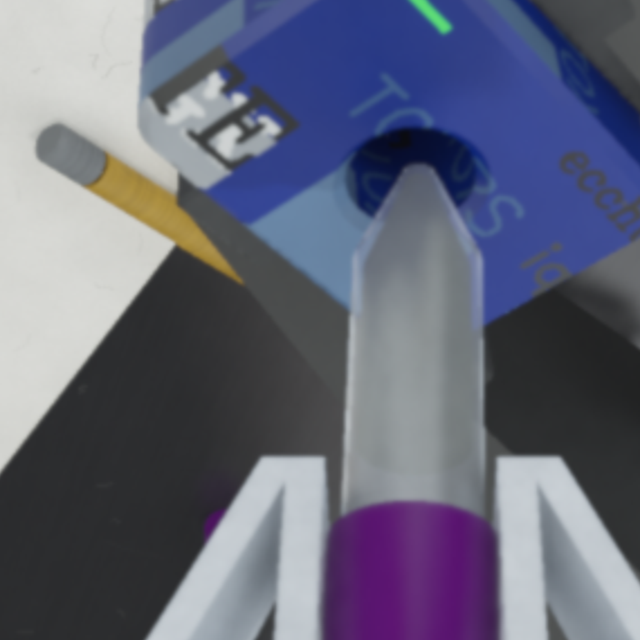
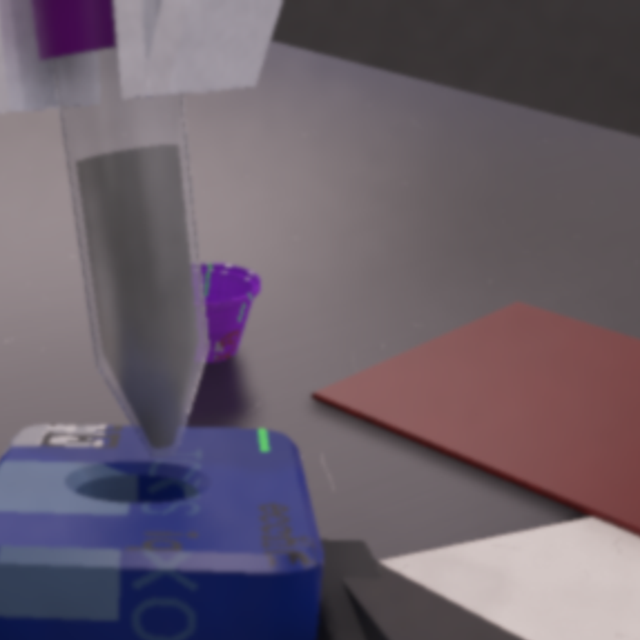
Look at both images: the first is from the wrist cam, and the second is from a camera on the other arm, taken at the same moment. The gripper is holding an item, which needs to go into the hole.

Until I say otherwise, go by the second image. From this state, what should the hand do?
Swing the item's tail end 8° to the right, pivoting on its tip. Move the item 0.002 m to the left and 0.002 m nearer to the camera. Then push it straight in.
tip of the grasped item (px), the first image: [418, 174]
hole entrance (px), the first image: [412, 186]
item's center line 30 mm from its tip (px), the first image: [413, 513]
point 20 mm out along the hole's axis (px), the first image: [433, 374]
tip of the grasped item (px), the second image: [163, 453]
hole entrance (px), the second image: [137, 481]
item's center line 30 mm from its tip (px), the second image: [117, 79]
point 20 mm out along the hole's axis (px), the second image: [142, 239]
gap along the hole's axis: 0.002 m
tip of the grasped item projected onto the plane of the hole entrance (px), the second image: [163, 474]
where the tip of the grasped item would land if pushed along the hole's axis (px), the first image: [417, 157]
